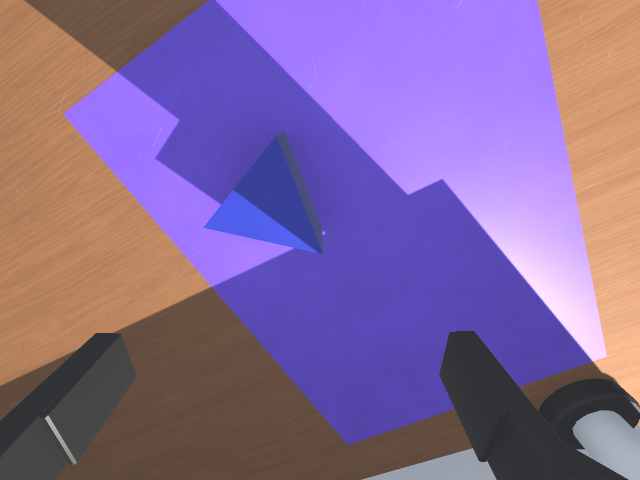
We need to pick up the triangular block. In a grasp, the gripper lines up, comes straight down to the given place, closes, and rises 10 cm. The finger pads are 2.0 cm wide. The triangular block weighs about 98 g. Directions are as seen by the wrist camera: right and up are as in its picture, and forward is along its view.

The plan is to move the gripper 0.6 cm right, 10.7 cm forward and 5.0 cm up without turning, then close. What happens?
A finger hits the triangular block on the way in.
